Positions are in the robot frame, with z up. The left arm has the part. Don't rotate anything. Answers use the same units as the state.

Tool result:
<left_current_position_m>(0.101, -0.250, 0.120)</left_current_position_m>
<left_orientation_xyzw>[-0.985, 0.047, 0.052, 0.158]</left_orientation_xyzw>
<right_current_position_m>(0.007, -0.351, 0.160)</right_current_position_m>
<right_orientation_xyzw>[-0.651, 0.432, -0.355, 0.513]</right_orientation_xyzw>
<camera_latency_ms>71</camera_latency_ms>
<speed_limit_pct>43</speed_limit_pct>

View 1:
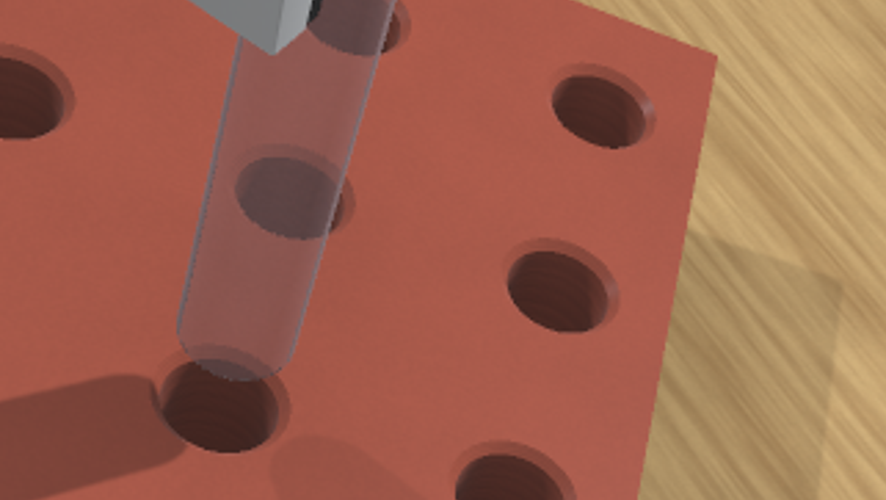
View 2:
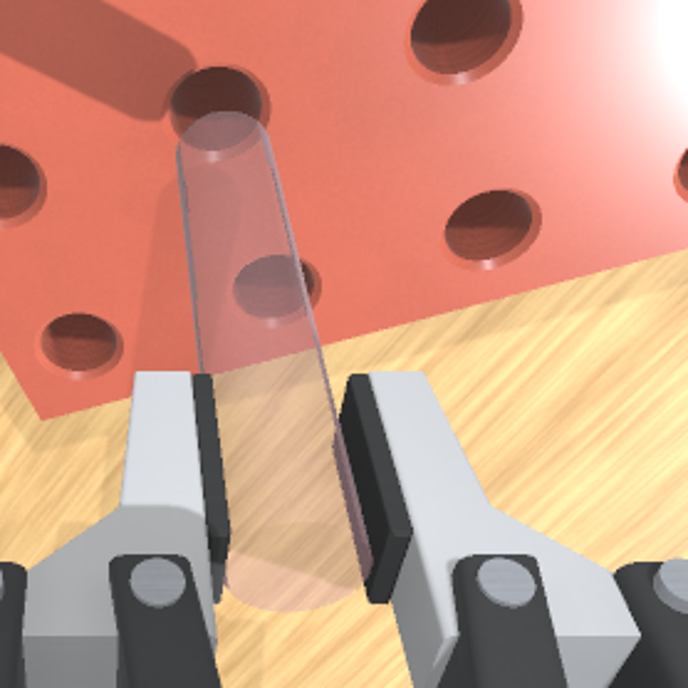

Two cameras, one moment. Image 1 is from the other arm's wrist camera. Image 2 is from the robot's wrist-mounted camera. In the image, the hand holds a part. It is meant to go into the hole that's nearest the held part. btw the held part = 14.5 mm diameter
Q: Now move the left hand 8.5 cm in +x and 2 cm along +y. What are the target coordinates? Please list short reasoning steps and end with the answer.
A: Now at (0.101, -0.250, 0.120)
Move by (0.085, 0.020, 0.000)
x: 0.101 + 0.085 = 0.186
y: -0.250 + 0.020 = -0.230
z: 0.120 + 0.000 = 0.120
Final answer: (0.186, -0.230, 0.120)
